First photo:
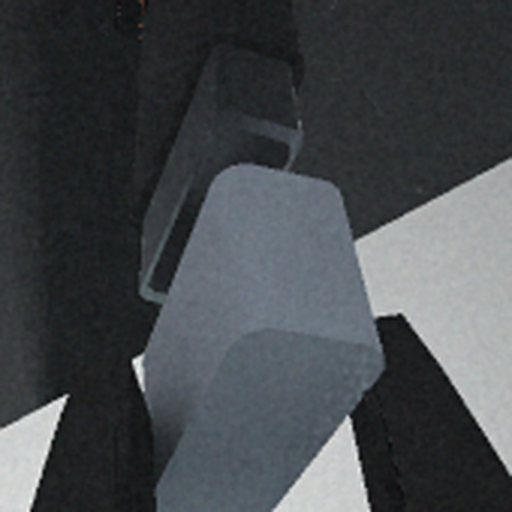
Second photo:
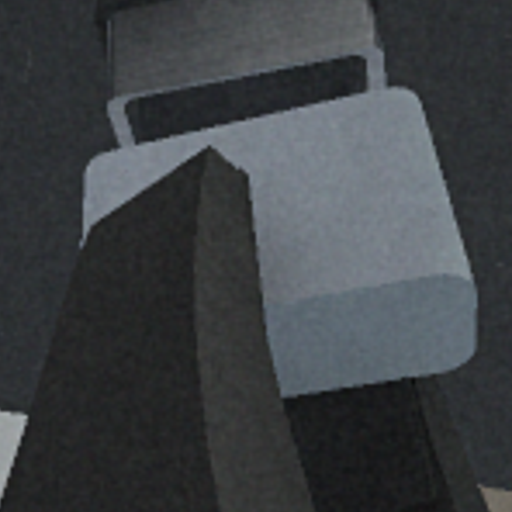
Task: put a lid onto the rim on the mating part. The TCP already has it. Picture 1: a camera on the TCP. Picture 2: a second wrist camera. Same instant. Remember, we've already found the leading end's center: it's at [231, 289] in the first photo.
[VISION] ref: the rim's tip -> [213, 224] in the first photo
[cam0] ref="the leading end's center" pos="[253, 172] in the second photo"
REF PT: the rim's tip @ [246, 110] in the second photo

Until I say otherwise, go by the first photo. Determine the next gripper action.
Swing the lid's tail end 2° to the left, pivoting on its leading end. Turn it 3° clockwise, as seen from its tail end. Move the lid 2 mm to the left and 1 mm toward the viewer. Then slide it straight on.

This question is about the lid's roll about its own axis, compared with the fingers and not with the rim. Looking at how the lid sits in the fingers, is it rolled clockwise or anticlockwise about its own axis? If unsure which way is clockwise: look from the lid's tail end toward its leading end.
Clockwise
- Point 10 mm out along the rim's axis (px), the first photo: [215, 264]
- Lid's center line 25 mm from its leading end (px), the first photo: [246, 419]
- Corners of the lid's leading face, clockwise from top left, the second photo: [76, 157], [419, 78], [425, 186], [118, 248]
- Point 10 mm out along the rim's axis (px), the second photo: [252, 159]
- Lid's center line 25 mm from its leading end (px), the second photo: [271, 321]
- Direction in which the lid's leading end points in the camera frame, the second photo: [0.00, -0.80, 0.59]
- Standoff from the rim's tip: 15 mm
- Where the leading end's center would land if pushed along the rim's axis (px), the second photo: [244, 97]
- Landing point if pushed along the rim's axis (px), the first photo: [227, 228]
